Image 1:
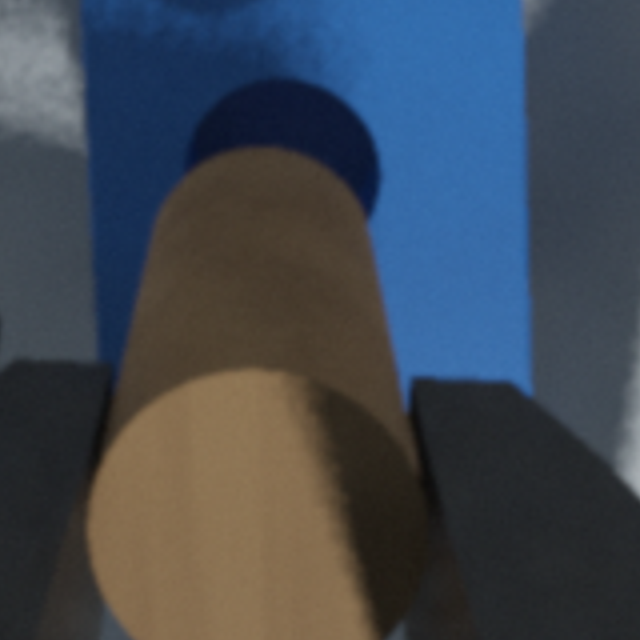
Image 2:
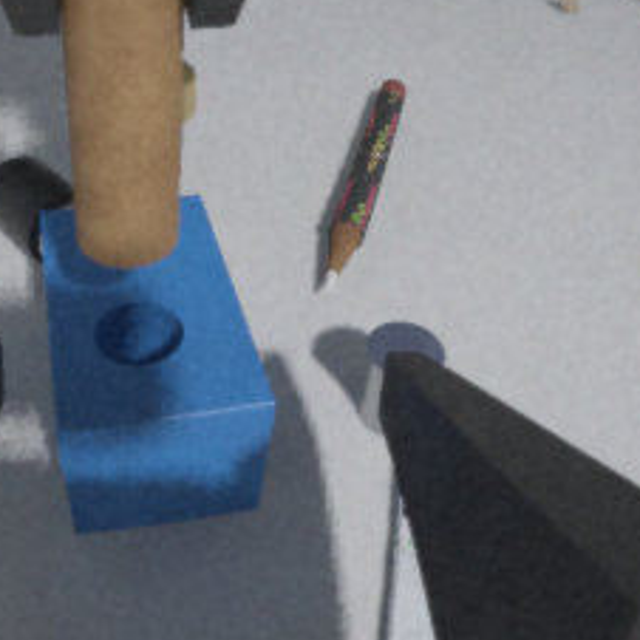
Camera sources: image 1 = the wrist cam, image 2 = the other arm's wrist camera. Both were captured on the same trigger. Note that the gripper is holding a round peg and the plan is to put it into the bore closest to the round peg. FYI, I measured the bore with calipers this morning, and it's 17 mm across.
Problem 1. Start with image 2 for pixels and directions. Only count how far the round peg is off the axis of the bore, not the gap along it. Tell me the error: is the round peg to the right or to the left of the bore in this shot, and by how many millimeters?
To the left, 1 millimeter

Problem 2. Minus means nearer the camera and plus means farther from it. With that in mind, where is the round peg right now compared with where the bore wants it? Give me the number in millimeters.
-2 mm

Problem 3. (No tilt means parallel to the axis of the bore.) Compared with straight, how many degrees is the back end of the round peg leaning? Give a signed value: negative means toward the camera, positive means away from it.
-1.8°
